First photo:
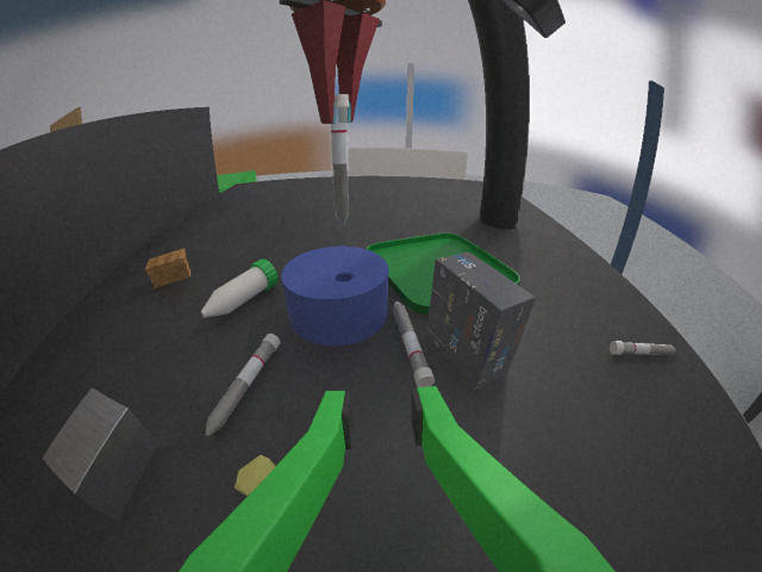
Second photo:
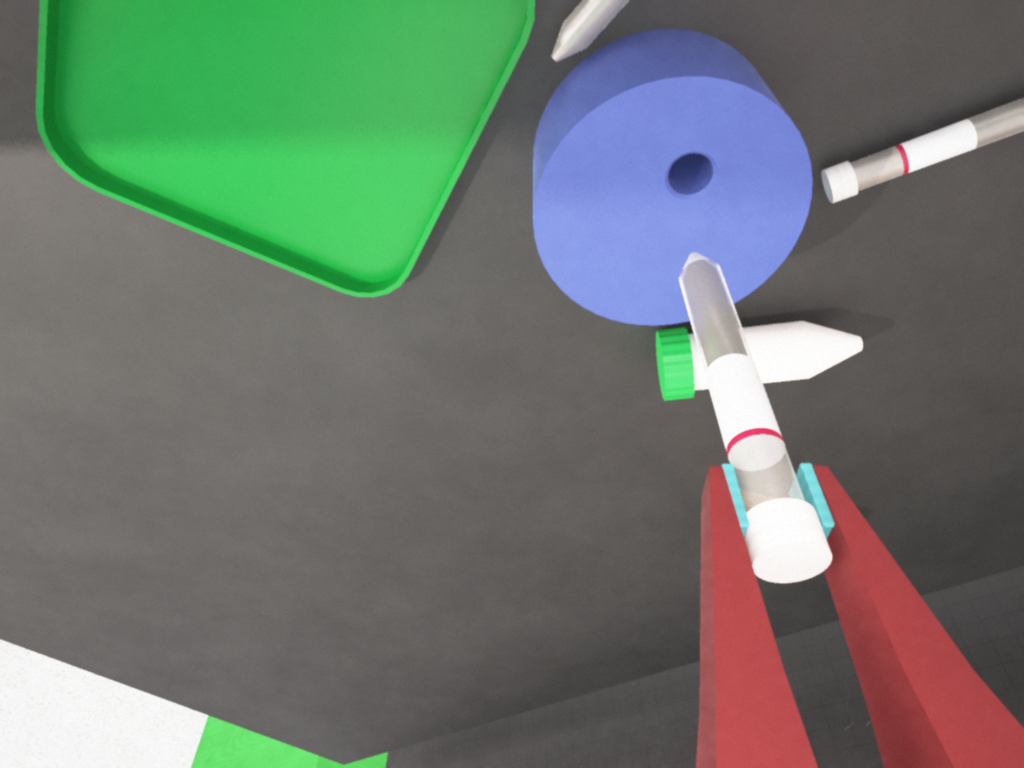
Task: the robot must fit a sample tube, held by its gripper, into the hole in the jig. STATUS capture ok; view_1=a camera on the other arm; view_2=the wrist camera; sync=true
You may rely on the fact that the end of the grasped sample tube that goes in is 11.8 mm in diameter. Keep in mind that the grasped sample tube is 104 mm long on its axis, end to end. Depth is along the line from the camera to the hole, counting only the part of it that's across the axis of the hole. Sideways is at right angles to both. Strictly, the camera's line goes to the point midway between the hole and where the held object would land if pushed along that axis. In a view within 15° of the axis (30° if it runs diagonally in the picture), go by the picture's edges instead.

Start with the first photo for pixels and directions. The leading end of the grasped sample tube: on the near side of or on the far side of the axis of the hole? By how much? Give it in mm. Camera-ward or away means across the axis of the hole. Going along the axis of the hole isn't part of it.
far side, 7 mm
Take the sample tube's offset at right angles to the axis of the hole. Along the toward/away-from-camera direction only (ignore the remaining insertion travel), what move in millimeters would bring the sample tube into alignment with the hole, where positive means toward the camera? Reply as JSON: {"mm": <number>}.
{"mm": 7}
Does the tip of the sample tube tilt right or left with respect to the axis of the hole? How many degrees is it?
0.0°
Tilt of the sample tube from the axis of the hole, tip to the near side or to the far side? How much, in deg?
0.0°
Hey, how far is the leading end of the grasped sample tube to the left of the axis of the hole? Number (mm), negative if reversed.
-1
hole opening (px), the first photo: (343, 276)
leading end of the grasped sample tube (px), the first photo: (342, 225)
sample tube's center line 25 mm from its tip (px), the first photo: (341, 195)
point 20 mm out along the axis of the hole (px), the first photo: (342, 255)
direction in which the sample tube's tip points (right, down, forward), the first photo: [-0.01, 0.83, 0.55]
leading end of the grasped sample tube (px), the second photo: (693, 256)
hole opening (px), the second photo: (691, 176)
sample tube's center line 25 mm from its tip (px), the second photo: (709, 306)
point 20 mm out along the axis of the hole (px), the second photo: (701, 204)
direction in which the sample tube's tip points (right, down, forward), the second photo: [0.02, -0.68, 0.73]
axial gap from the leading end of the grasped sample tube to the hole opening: 44 mm
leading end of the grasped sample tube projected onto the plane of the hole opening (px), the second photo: (671, 187)
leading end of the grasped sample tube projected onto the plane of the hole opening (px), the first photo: (344, 272)
